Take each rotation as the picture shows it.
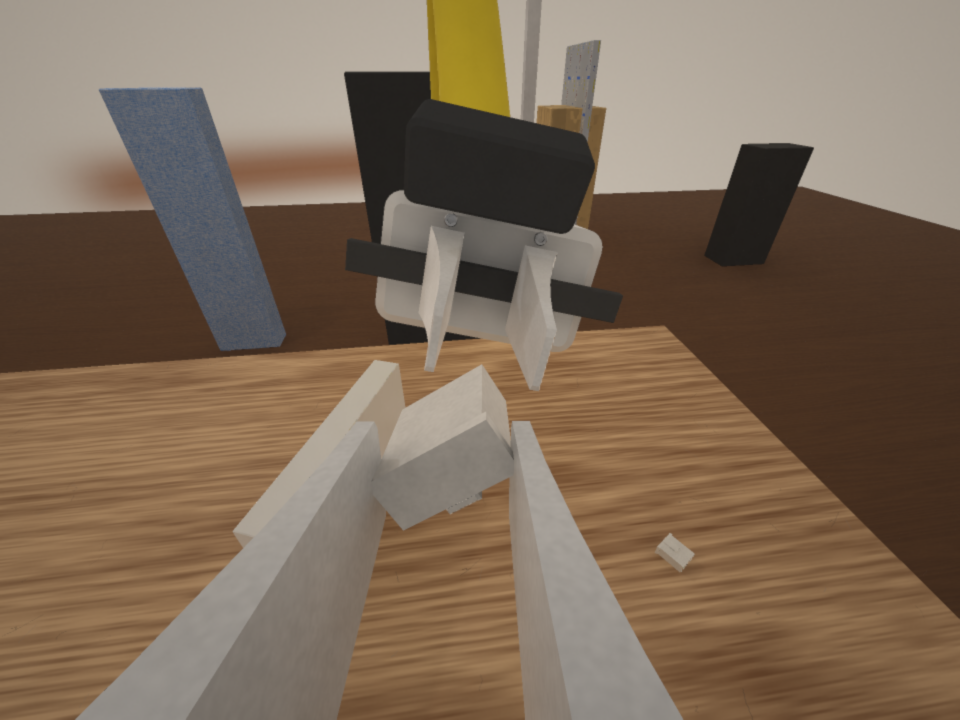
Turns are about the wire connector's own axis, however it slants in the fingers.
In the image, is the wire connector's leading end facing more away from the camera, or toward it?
Away
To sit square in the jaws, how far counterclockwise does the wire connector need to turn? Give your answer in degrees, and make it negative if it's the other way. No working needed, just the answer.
-31
